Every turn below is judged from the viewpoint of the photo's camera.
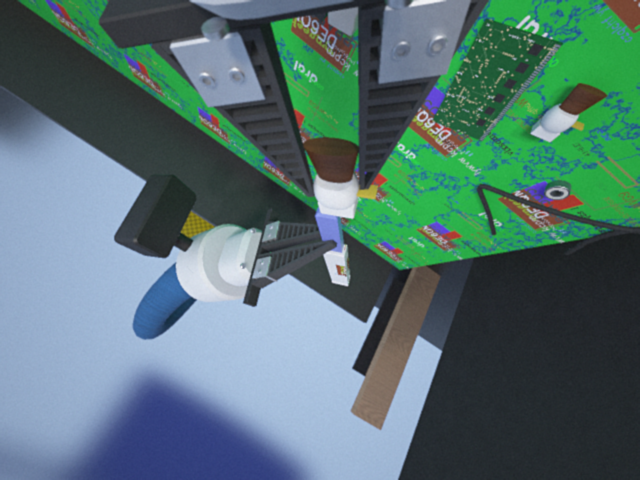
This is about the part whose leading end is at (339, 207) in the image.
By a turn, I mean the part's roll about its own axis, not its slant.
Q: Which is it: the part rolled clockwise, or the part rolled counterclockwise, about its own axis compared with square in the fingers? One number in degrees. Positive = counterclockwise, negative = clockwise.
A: -16

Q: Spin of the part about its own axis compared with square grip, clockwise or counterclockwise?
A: clockwise
